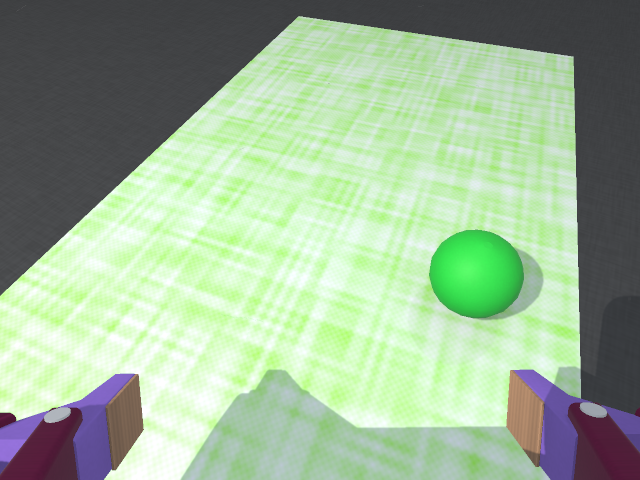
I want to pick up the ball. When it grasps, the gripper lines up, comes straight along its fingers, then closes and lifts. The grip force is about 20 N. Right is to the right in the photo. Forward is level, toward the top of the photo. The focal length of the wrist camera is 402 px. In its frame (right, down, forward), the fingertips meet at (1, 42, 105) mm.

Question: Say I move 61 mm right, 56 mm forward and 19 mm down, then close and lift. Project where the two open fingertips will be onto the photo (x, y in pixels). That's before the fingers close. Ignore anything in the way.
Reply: (358, 269) and (606, 266)

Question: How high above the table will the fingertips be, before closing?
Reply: 23 mm

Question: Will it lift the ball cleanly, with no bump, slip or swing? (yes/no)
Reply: yes

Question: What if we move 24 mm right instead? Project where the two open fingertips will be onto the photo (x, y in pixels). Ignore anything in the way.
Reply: (234, 401) and (601, 398)
